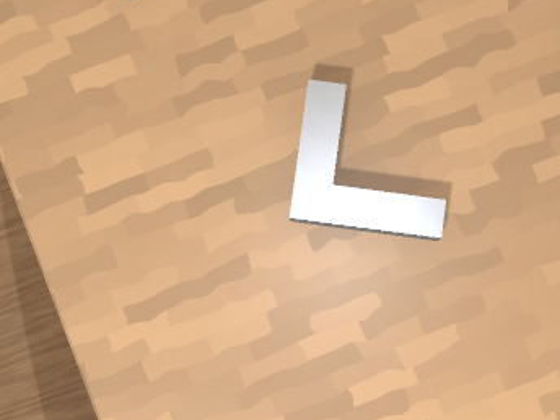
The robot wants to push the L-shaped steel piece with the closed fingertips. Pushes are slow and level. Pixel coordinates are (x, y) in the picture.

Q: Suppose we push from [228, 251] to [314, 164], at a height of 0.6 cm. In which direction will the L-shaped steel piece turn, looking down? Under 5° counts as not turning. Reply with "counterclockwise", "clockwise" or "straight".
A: clockwise
